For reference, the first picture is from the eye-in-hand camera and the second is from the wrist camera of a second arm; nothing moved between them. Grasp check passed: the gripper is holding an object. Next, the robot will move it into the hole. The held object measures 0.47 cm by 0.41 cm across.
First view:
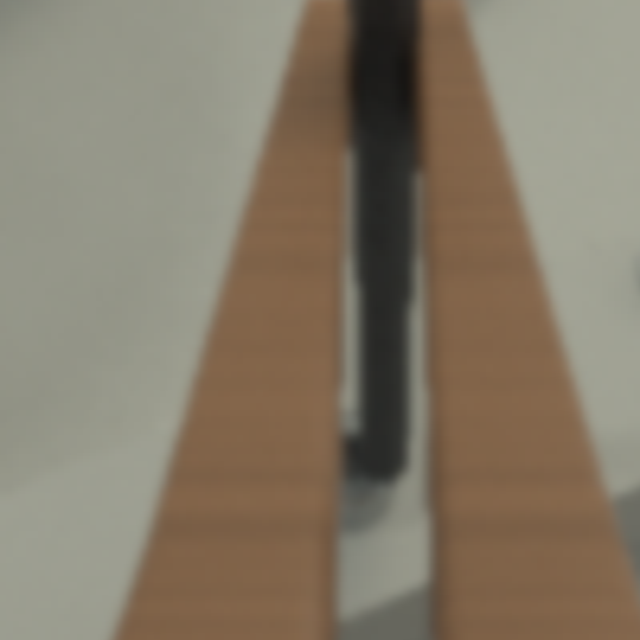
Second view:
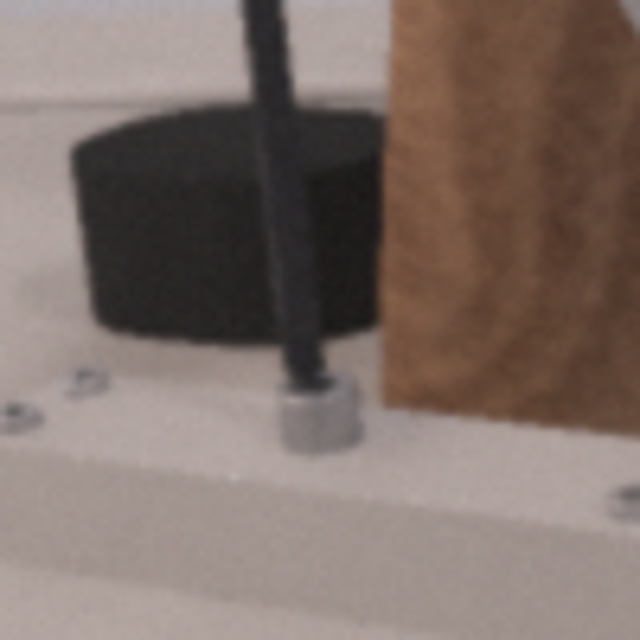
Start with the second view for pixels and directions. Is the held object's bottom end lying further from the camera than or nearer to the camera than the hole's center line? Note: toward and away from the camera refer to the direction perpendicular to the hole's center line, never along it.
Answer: further
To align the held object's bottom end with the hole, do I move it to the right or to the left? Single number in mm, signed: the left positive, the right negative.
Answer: -1.1
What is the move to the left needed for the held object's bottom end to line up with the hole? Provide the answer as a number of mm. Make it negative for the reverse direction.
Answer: -1.1
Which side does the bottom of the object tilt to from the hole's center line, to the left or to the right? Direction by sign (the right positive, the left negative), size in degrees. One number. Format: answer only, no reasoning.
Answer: 0
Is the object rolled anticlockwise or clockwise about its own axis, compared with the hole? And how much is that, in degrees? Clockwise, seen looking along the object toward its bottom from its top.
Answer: Can't tell exactly from this view: somewhere between 29 degrees clockwise and 1 degree anticlockwise. I'd look again from closer, or from another side.
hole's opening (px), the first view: [344, 455]
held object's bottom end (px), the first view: [384, 462]
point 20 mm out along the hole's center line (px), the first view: [340, 351]
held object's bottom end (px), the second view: [305, 373]
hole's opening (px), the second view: [316, 383]
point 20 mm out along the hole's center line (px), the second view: [296, 205]
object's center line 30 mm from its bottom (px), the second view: [274, 105]
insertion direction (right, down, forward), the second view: [0.07, 0.93, 0.36]
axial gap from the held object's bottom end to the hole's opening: 0.1 mm
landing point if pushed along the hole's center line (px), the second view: [305, 374]
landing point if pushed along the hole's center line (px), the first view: [384, 463]
